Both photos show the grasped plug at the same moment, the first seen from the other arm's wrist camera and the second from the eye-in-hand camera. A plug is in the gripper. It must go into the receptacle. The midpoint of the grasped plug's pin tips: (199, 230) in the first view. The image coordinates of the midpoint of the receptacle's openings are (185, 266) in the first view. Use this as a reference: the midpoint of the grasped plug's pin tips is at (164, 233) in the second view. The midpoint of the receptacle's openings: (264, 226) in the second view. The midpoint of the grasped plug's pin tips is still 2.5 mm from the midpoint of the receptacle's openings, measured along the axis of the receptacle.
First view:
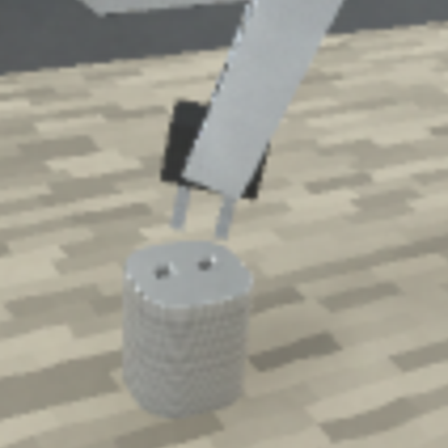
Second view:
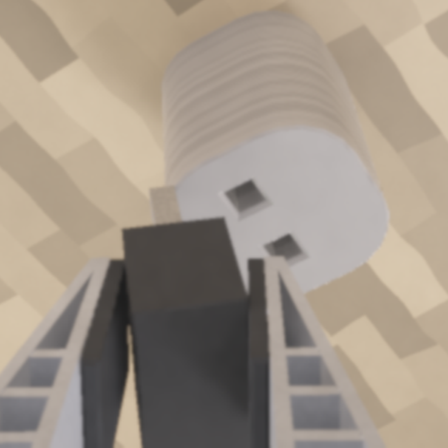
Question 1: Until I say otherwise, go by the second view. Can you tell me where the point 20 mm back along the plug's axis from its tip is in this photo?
(180, 318)
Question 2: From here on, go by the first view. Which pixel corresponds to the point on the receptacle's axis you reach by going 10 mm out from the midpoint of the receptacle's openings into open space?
(187, 232)
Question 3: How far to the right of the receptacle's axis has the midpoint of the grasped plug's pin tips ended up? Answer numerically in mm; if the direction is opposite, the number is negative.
2.9
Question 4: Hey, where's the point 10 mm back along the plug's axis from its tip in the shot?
(205, 200)
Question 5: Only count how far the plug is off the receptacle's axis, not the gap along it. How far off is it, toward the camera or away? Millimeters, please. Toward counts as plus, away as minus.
-14.7 mm
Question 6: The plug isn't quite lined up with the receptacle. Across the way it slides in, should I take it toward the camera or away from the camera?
toward
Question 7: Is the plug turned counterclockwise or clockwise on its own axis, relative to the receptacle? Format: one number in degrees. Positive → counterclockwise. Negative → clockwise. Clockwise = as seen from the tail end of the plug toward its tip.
-28
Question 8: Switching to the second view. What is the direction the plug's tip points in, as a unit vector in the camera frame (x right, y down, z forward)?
[-0.17, -0.36, 0.92]
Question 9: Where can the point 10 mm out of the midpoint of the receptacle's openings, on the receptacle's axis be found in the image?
(272, 272)
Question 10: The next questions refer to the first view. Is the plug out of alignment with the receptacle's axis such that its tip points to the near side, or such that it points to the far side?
far side
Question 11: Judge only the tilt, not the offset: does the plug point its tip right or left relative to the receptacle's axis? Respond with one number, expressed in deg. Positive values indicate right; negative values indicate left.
-7
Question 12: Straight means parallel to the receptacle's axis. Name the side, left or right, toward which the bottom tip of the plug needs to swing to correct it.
right
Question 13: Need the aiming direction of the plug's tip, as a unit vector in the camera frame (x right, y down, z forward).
[-0.19, 0.79, 0.59]
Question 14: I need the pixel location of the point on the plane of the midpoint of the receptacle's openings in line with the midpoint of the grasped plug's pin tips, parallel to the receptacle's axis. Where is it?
(198, 238)
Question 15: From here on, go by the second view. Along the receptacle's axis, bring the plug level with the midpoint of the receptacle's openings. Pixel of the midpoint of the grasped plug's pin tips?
(164, 222)
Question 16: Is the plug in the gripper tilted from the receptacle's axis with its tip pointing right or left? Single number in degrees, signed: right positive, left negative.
-6
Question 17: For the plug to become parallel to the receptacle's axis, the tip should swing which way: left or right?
right
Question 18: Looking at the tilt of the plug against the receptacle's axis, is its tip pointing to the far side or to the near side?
far side
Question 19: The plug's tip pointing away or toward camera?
away
